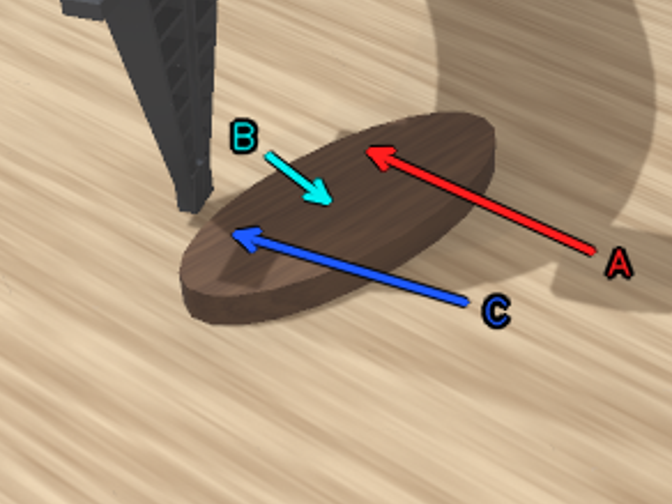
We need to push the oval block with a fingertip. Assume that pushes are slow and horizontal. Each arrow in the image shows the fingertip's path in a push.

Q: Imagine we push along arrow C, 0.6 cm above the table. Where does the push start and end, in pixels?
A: From (465, 302) to (237, 234)

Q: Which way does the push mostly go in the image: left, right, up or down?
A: left

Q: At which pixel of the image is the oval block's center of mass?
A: (347, 211)

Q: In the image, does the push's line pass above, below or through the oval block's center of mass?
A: Below it

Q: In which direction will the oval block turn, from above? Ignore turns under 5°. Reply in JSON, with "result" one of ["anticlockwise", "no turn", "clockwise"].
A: {"result": "clockwise"}
